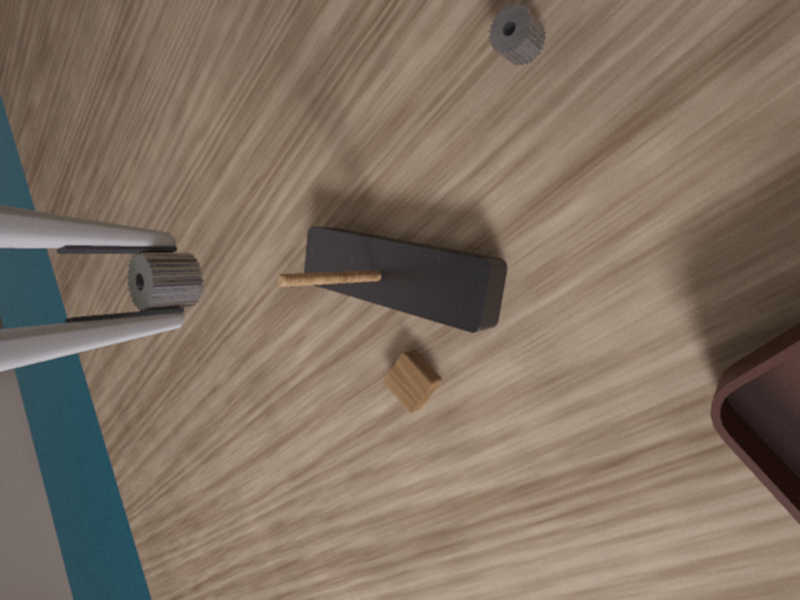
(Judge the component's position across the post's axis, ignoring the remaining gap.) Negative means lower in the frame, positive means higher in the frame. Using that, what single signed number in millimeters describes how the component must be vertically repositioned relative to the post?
-1.8 mm
